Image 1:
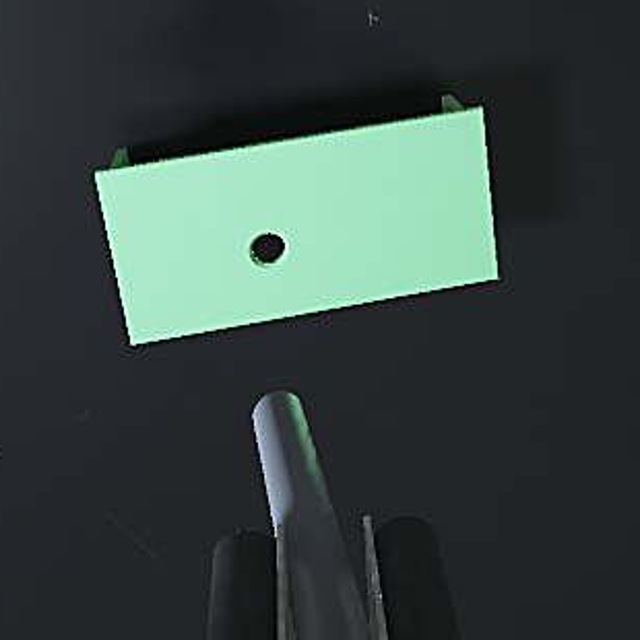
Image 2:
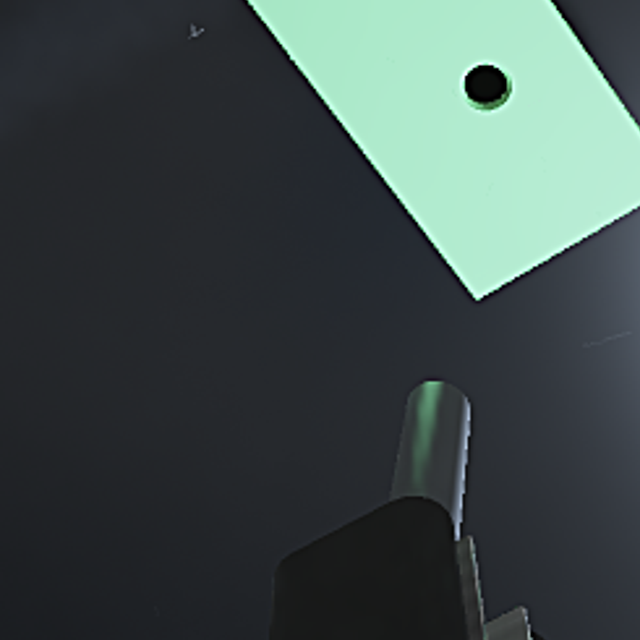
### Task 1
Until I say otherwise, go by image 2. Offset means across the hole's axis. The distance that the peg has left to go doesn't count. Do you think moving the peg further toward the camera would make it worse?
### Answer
No

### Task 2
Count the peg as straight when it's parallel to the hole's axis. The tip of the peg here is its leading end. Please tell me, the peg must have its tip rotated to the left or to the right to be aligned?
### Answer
To the left.

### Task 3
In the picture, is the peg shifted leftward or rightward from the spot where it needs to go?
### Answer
It's shifted leftward.
